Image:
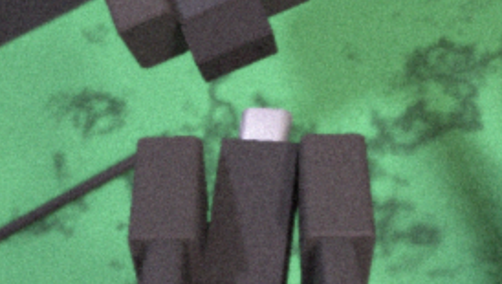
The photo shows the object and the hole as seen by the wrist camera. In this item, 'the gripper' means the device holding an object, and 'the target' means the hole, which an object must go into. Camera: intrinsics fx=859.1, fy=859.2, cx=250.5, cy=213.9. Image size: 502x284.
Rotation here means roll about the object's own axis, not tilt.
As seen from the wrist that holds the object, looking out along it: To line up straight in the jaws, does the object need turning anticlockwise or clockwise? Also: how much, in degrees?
Clockwise, 7°

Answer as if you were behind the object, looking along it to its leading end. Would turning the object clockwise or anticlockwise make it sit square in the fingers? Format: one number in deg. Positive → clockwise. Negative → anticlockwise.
7

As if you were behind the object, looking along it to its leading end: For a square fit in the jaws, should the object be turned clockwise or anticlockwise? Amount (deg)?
Clockwise, 7°

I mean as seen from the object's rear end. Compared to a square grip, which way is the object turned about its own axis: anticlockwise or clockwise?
Anticlockwise
